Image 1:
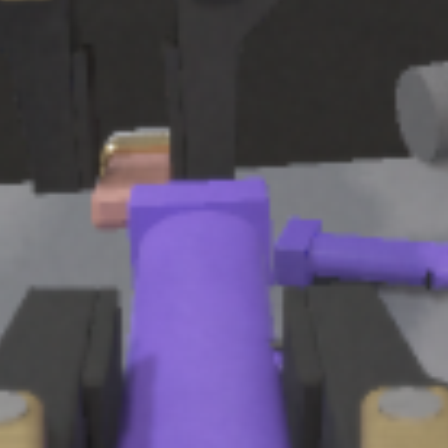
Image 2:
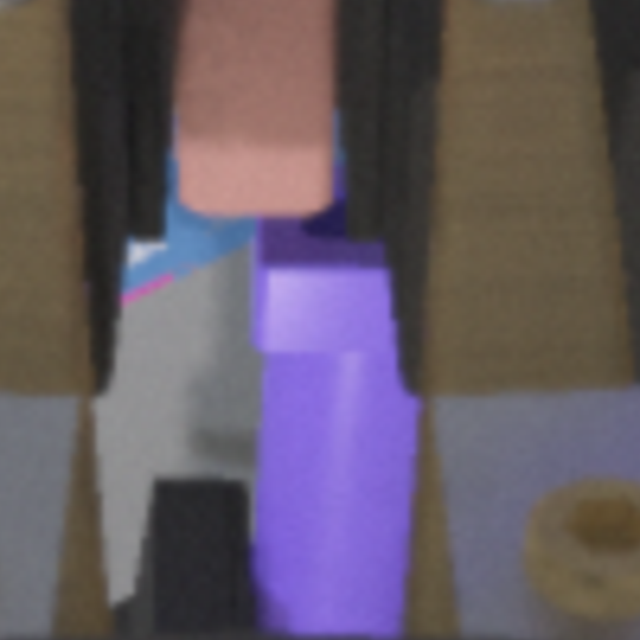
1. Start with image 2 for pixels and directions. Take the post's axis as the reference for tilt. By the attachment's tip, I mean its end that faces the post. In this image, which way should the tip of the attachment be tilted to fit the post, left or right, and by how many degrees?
Left, 2 degrees
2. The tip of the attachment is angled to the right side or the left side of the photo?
It is angled to the right side.
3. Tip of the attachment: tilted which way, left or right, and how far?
2° to the right
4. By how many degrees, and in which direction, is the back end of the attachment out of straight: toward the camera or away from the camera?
12°, away from the camera
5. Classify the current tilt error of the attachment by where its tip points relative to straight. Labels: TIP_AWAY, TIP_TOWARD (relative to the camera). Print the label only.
TIP_TOWARD
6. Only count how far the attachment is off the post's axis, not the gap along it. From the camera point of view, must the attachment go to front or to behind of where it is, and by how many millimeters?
To front, 2 mm
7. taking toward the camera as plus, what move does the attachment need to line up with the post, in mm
+2 mm
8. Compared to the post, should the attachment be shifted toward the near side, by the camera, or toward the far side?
Toward the near side, 2 mm.
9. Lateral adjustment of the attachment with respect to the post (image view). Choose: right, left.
Left
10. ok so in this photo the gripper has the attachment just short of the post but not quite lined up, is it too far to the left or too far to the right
too far to the right
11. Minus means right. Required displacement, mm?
9 mm
